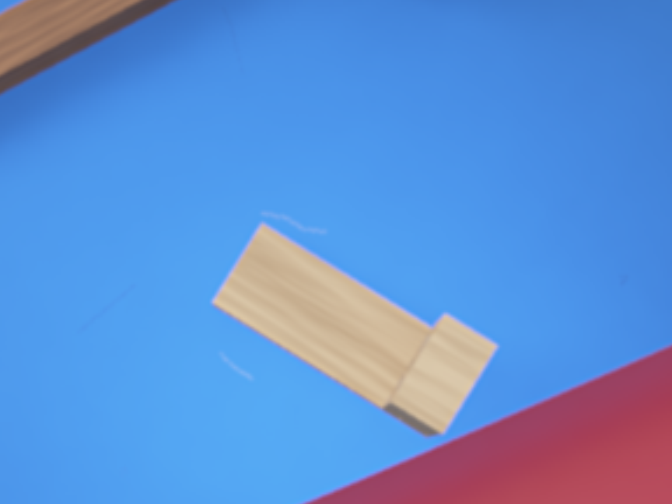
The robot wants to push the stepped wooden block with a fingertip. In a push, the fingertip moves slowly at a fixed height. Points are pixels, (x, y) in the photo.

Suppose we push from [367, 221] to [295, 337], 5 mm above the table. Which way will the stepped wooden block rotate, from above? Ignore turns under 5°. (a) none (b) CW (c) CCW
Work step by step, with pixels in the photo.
In the photo, it goes mostly down.
The center of mass is at [383, 351].
The push's line passes left of the center of mass.
Pushing down, left of the center of mass, turns it counterclockwise.
Answer: c
